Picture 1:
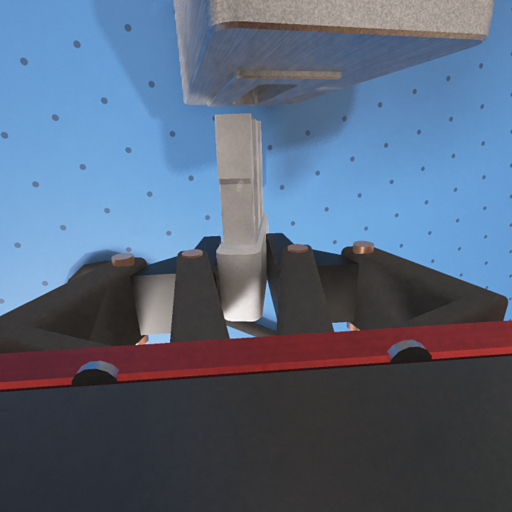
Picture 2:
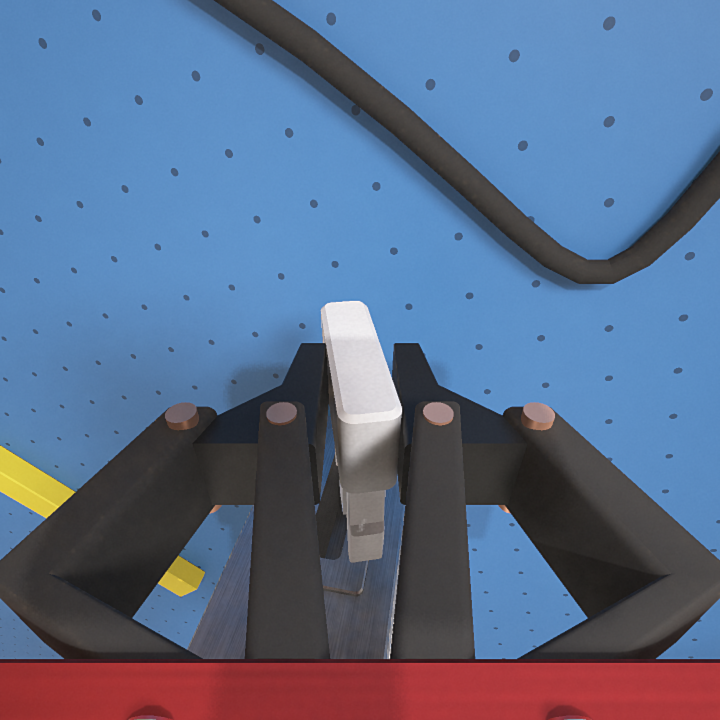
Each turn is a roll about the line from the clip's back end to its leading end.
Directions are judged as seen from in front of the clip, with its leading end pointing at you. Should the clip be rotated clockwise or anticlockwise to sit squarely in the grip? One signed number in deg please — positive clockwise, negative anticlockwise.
-9
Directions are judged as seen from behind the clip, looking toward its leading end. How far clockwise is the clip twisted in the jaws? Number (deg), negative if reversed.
-9
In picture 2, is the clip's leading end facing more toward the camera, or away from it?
Away
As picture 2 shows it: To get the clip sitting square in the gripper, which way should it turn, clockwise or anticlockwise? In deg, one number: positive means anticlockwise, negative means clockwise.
-9
